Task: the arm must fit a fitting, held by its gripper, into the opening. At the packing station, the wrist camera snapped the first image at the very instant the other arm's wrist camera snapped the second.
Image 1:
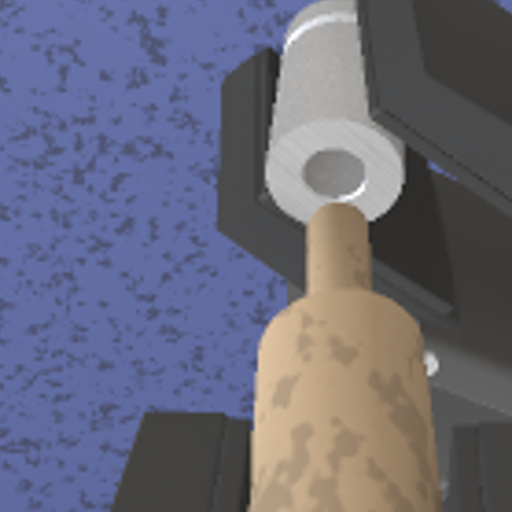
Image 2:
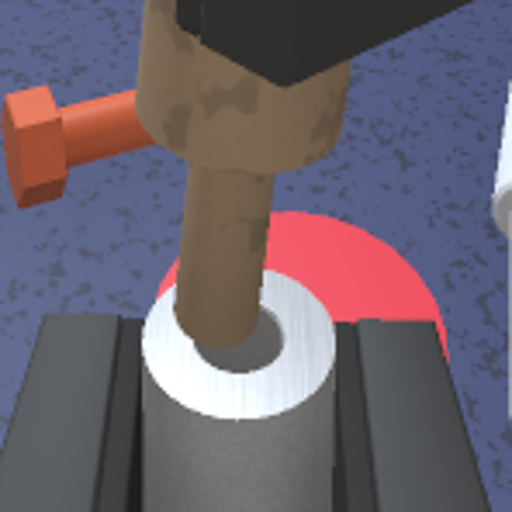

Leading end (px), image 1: (337, 225)
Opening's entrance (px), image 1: (334, 175)
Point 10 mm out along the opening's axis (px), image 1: (329, 249)
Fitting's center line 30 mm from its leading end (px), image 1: (345, 501)
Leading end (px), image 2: (215, 315)
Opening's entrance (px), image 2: (239, 335)
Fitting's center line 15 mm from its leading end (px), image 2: (236, 126)
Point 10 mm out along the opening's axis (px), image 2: (240, 215)
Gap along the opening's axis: 4 mm
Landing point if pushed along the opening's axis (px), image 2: (215, 362)
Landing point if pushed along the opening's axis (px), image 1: (339, 198)
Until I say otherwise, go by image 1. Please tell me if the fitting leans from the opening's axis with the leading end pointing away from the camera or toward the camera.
Away
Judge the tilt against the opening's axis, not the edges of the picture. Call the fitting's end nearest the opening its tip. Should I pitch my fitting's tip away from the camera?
No.
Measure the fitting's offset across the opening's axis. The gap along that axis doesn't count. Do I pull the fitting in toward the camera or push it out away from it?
Pull it in toward the camera, 3 mm.
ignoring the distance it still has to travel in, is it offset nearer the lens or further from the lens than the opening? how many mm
further from the lens, 3 mm
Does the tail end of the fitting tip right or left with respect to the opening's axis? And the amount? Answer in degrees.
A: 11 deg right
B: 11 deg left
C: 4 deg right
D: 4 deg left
C
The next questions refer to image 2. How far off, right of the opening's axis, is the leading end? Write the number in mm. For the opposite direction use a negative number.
-2
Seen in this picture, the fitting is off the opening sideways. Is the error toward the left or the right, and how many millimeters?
Toward the left, 2 mm
